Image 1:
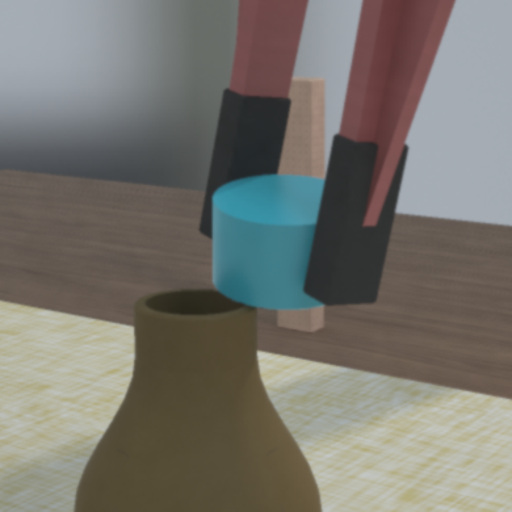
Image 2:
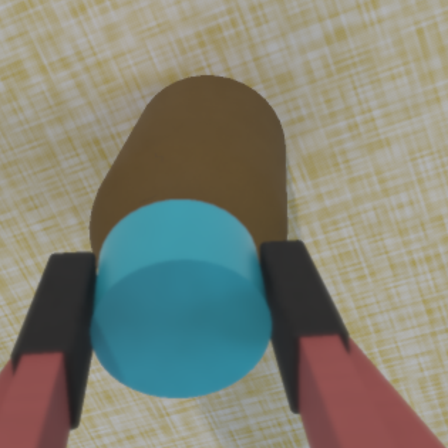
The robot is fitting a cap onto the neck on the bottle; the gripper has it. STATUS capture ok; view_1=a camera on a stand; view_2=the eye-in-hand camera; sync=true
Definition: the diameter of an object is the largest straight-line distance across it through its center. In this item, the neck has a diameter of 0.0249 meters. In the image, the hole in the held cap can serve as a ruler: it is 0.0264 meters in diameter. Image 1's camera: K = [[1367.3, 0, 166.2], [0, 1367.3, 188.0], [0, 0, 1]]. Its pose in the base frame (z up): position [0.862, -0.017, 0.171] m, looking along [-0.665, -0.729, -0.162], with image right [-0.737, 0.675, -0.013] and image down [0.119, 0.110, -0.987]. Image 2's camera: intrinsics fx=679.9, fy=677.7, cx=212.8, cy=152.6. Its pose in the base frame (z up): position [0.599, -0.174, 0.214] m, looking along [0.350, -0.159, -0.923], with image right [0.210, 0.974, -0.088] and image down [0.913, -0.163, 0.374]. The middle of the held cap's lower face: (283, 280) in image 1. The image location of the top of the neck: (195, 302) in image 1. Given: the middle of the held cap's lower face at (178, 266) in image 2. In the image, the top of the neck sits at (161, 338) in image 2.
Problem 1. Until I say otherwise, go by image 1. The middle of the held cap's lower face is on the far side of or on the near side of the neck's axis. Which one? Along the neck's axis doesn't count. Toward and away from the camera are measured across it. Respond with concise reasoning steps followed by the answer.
Image 1: leading end at (283, 280), neck at (195, 302)
Image 2: leading end at (178, 266), neck at (161, 338)
Let g be the gap along the axis, d the offset away from image 1's camera, and s the offset to the right in image 1
s ≈ 17.9 mm
In image 1 it looks 4.3 mm out along the axis: 0.97 g + 0.24 d - 0.01 s = 4.3
In image 2 it looks -0.2 mm across the axis (right is positive): -0.94 d + 0.34 s = -0.2
Solving: g = 3.0 mm, d = 6.7 mm
=> Far side

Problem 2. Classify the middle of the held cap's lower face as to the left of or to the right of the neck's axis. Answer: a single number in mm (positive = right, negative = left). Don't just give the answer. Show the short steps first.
Leading end at (283, 280), neck at (195, 302)
Gap along the axis ≈ 2.9 mm
Pushed straight on, it lands at (283, 294)
Its miss has a component of 88.3 px right
Scale that way ≈ 4.93 px/mm
Offset = 88.3 / 4.93 = 17.9 mm
=> 17.9

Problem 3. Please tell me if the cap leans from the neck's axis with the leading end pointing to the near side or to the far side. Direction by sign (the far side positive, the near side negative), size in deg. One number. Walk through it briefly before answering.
If it were straight, the cap would be seen about 77° from end-on
It's seen about 66° from end-on
Its rear end leans 77 - 66 = 11° to the near side, so its leading end points to the far side
=> 11

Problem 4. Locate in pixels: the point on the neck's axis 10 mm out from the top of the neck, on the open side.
(194, 253)

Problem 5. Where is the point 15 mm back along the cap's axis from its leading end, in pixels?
(285, 212)

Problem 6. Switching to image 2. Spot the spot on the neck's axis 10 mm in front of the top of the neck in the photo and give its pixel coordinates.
(152, 371)

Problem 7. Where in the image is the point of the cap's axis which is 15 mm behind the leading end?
(181, 321)

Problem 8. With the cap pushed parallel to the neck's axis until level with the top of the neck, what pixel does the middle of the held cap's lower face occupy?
(180, 258)

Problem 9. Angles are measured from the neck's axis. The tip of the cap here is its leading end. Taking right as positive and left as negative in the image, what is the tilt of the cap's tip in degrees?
-10°

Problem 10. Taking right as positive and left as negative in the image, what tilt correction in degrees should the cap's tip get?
10°
